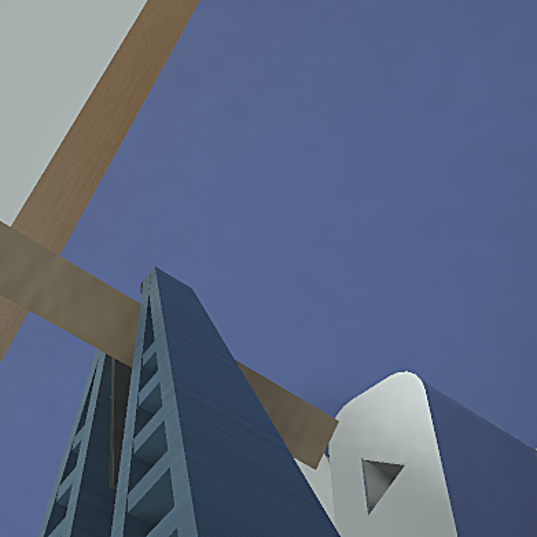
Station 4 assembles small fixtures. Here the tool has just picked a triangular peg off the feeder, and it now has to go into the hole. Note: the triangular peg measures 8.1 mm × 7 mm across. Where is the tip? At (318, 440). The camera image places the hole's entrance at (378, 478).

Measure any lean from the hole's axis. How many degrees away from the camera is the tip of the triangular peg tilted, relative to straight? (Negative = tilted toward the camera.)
3°
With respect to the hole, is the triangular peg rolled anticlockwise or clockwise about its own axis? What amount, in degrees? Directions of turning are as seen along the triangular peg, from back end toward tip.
Anticlockwise, 16°
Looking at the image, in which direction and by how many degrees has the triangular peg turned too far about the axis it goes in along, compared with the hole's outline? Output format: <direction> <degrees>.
counterclockwise 16
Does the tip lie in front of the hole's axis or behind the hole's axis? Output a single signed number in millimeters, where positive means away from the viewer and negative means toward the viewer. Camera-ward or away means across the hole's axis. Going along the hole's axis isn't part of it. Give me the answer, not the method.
-6.6
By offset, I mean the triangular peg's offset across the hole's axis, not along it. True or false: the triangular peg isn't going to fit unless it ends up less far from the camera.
False
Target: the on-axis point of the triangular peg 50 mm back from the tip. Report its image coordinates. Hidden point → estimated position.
(46, 284)
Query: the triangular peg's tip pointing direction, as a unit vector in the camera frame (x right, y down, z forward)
[0.80, 0.52, 0.29]
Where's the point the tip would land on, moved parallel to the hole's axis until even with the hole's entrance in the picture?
(405, 489)
